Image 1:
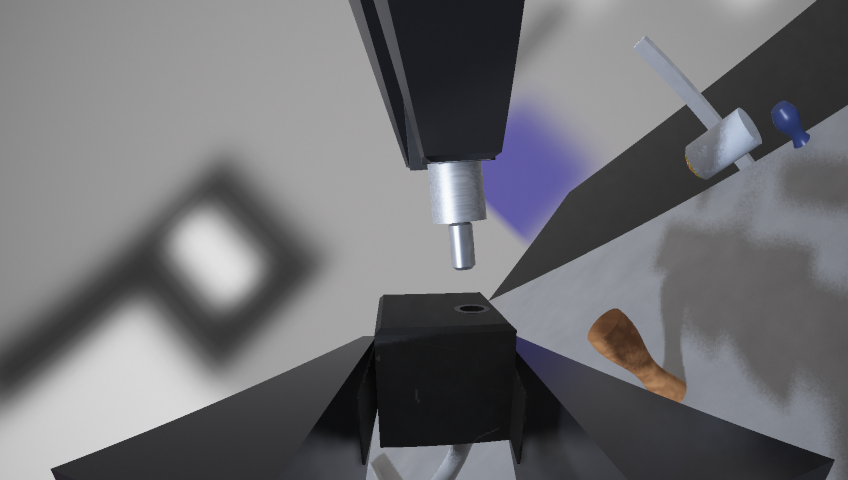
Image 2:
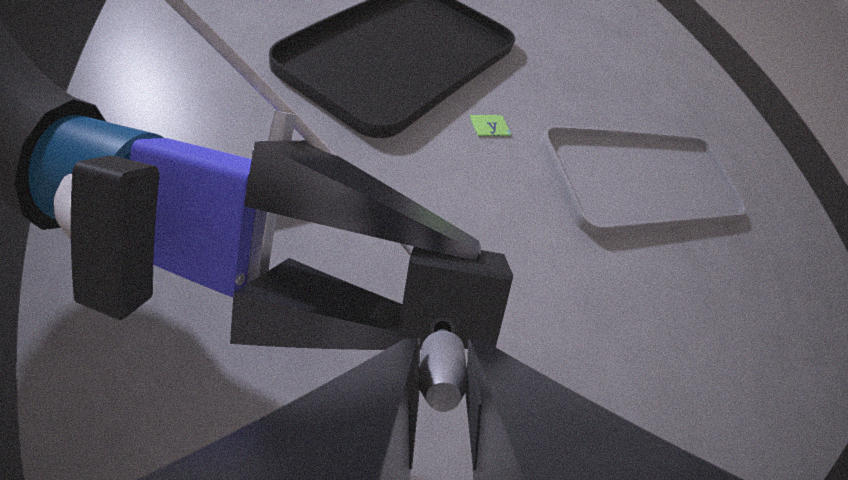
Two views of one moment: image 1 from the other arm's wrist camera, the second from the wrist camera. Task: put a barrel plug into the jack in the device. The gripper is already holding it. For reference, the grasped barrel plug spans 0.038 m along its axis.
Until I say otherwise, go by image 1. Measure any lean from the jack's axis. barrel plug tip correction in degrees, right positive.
-5.0

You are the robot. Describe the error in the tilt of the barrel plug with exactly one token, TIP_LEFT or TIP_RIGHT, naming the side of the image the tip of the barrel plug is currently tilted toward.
TIP_RIGHT

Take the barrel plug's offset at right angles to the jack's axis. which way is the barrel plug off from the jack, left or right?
left

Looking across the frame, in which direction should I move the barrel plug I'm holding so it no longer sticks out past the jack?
To the right.

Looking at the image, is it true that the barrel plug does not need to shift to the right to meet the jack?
No
